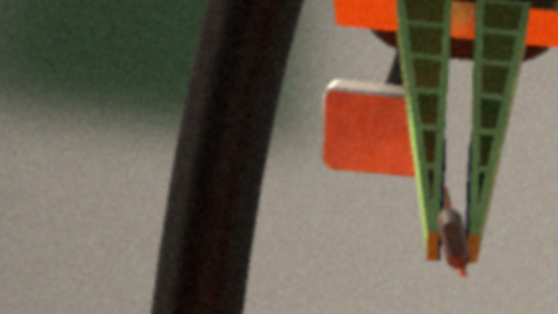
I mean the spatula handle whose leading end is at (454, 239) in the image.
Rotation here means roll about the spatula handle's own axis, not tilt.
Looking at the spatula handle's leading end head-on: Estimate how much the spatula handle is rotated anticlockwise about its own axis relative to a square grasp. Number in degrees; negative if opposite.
16

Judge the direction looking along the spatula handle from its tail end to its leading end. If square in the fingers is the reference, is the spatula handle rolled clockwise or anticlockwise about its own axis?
clockwise
